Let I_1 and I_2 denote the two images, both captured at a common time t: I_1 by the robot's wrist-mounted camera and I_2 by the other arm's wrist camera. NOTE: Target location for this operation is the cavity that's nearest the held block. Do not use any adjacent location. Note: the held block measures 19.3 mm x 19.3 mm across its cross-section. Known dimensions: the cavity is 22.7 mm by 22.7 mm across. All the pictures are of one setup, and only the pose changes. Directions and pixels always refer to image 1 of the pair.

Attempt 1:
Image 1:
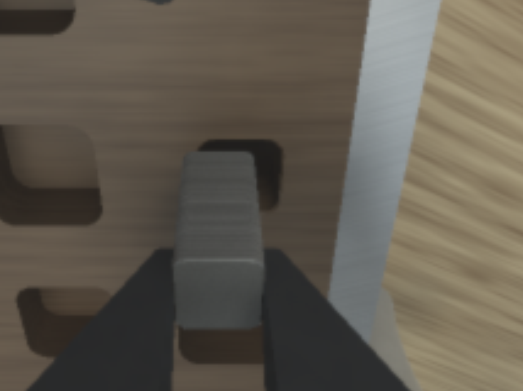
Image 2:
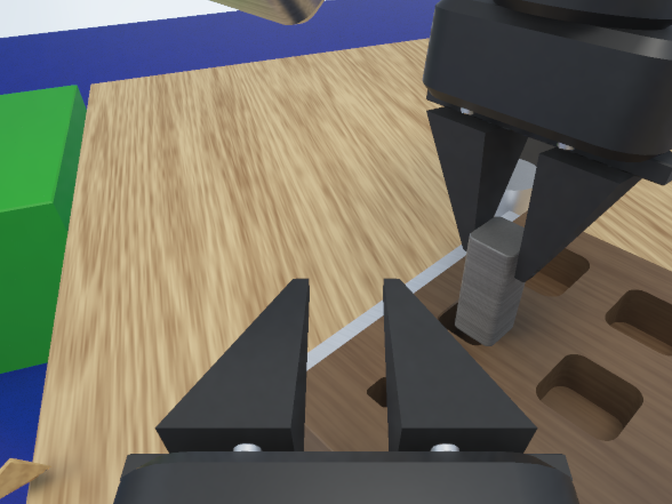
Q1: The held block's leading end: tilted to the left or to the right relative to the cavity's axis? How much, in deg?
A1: 0 degrees

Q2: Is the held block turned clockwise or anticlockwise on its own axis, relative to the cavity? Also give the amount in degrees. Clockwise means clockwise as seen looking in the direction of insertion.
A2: 0 degrees

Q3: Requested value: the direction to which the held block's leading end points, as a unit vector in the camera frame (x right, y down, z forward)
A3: [0.00, -0.60, 0.80]

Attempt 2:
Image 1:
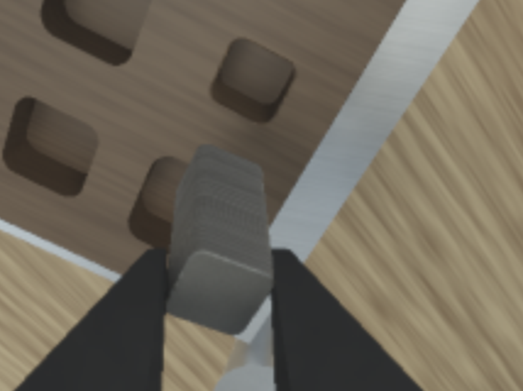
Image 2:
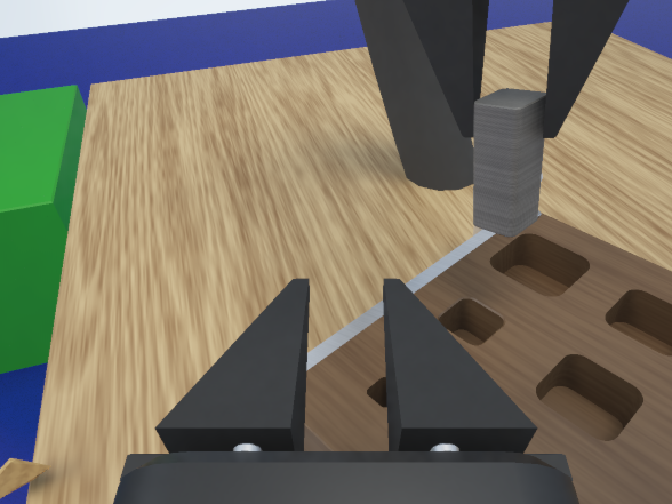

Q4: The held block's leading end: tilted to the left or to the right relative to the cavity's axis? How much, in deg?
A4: 10 degrees left

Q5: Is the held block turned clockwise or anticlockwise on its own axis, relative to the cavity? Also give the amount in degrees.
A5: 1 degree clockwise

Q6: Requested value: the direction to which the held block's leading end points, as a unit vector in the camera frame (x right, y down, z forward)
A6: [0.00, -0.60, 0.80]
